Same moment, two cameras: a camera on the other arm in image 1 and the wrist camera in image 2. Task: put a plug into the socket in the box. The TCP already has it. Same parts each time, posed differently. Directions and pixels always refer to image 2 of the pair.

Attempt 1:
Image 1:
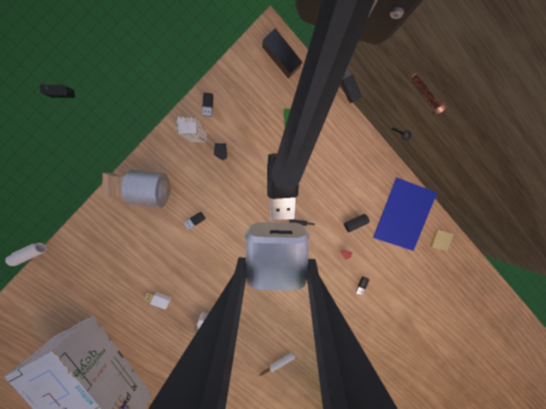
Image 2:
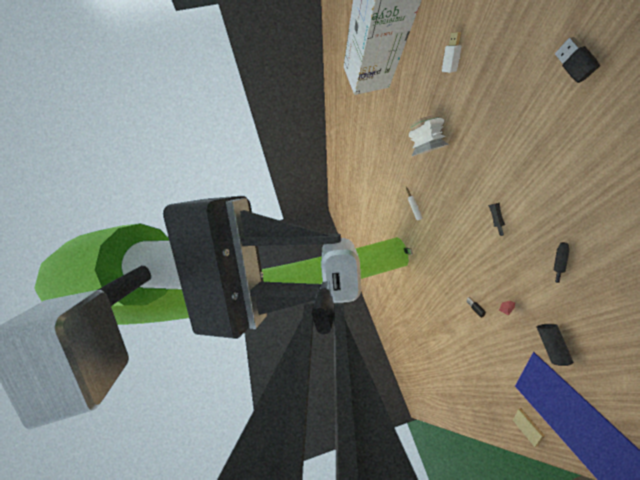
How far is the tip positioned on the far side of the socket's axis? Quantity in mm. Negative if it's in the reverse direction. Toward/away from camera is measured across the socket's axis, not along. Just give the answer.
0
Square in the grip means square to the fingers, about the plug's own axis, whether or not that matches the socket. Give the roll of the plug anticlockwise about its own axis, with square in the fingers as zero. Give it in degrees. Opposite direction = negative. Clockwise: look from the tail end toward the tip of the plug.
17.2
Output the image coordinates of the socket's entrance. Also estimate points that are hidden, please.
(336, 281)
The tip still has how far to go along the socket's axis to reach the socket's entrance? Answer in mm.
10 mm

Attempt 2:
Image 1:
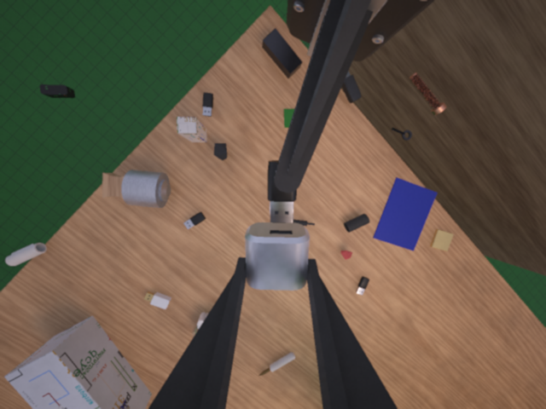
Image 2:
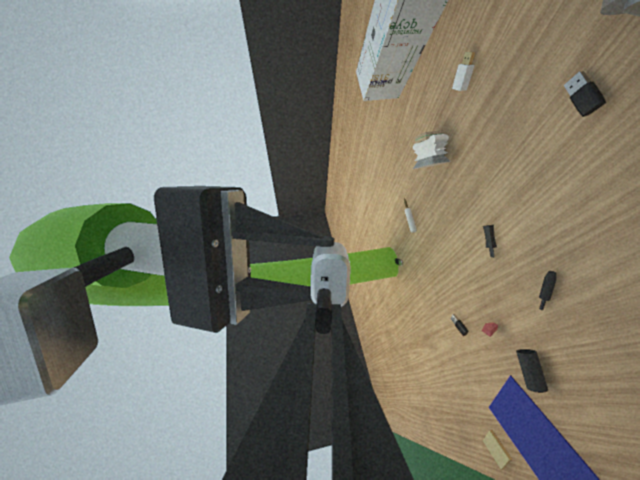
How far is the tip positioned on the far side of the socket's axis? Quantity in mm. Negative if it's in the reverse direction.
0
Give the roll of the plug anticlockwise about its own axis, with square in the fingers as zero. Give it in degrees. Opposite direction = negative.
0.0
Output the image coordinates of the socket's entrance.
(324, 285)
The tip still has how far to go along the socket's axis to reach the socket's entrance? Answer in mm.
6 mm

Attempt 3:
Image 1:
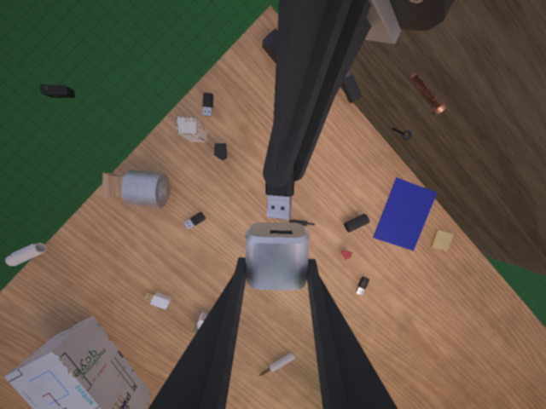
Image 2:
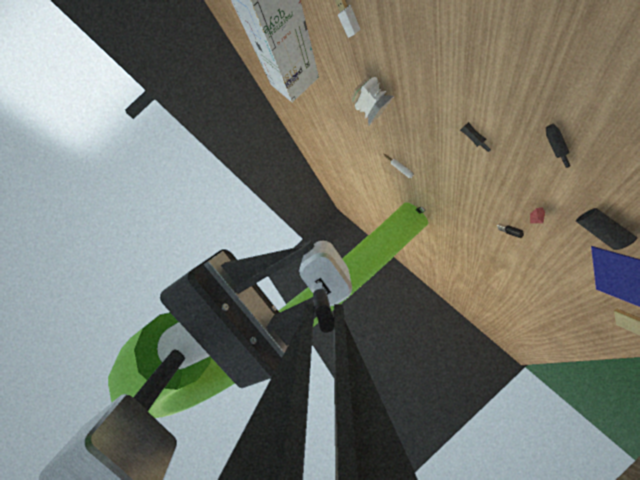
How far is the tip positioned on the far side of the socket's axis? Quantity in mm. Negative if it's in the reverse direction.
0
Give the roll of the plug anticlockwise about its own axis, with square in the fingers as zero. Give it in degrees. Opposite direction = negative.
15.2
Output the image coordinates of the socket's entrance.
(323, 286)
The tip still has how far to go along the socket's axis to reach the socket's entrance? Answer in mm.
9 mm
